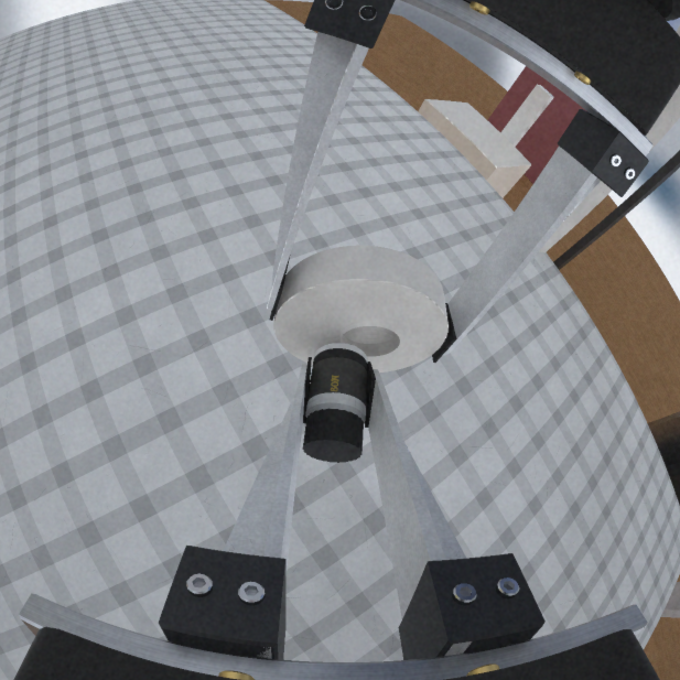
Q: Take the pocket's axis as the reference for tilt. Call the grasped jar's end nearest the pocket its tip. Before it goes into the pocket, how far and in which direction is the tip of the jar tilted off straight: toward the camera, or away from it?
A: 9° away from the camera

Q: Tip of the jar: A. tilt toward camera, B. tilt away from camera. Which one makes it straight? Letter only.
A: A

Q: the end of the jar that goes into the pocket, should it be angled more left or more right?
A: left

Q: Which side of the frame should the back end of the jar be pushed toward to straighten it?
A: Right

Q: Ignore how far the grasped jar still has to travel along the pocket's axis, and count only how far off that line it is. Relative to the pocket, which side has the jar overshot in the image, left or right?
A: Left

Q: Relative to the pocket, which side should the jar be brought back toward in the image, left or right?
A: Right

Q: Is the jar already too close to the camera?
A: No
